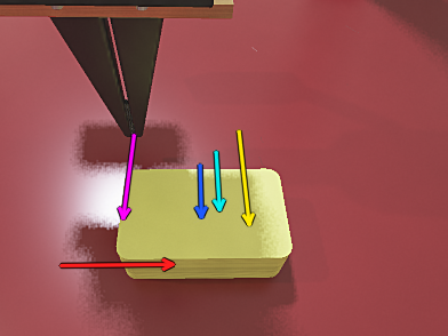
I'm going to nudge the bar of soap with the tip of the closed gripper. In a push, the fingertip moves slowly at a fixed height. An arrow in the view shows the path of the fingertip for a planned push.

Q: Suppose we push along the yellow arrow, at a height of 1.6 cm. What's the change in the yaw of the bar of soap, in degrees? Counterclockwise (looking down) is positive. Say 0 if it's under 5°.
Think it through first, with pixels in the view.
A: The push goes from (239, 131) to (249, 224).
In the view, it goes mostly down.
The center of mass is at (202, 223). Projected to the push's height, it's at (203, 219).
The push's line passes right of the center of mass.
Pushing down, right of the center of mass, turns it clockwise.
Answer: -28
